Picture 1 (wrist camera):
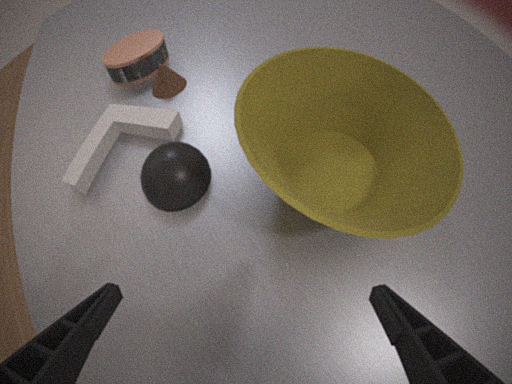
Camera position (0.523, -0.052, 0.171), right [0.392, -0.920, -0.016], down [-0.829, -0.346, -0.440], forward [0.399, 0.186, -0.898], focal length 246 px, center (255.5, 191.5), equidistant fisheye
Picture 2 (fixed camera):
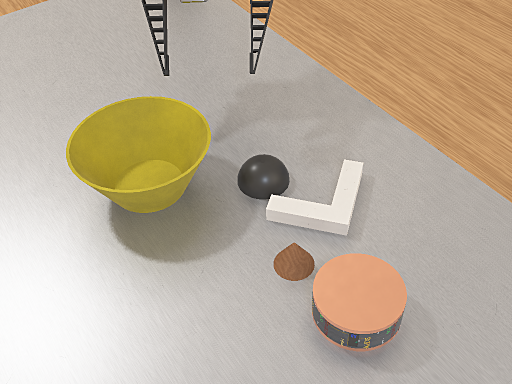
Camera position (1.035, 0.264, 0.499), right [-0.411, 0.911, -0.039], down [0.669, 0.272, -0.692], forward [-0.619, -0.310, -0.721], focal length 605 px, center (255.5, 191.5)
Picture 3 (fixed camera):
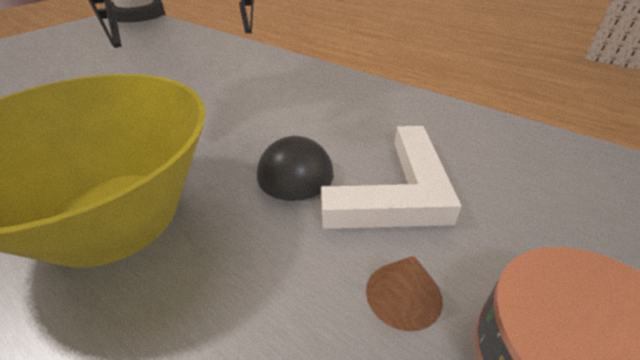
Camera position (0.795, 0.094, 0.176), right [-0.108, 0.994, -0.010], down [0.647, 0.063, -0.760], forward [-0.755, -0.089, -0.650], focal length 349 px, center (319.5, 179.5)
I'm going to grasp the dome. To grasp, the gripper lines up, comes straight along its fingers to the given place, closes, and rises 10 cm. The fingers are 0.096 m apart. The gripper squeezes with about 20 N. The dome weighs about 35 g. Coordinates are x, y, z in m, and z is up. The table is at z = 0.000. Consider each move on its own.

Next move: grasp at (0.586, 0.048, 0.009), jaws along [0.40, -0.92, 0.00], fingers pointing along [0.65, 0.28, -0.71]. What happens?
A finger hits the bowl on the way in.

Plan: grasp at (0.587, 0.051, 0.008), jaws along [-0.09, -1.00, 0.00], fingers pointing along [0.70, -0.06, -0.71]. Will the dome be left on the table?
No.
